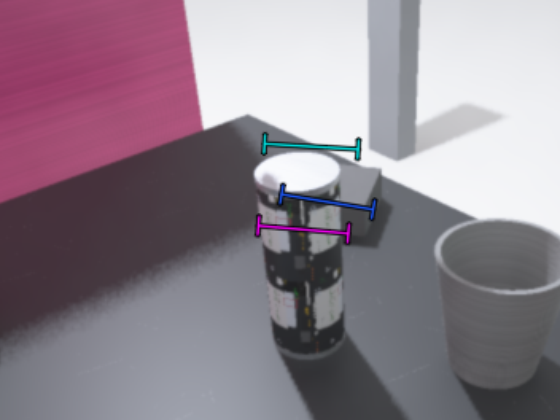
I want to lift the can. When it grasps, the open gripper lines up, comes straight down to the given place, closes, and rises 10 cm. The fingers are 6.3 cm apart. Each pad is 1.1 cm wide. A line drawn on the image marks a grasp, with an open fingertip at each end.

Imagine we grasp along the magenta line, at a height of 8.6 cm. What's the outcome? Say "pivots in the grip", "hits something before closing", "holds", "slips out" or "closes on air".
holds
